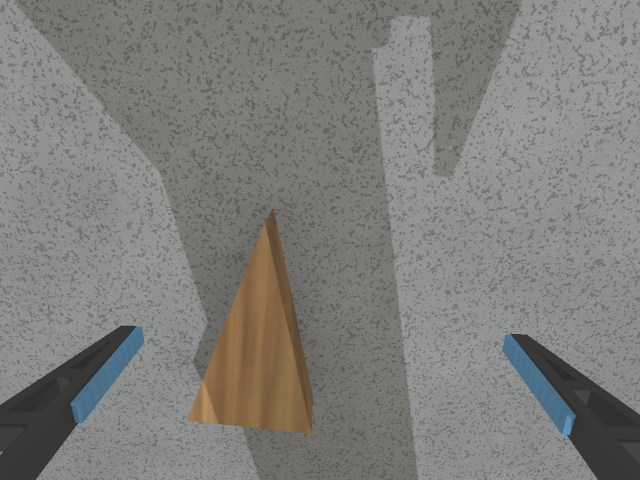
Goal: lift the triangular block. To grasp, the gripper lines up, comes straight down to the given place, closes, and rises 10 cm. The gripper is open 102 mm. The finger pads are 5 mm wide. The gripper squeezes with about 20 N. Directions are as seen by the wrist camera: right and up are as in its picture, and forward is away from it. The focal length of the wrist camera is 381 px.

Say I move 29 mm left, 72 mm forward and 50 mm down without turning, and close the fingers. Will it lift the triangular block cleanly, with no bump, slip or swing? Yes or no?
Yes

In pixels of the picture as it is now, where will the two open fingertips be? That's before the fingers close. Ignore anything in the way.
[152, 402] and [367, 407]
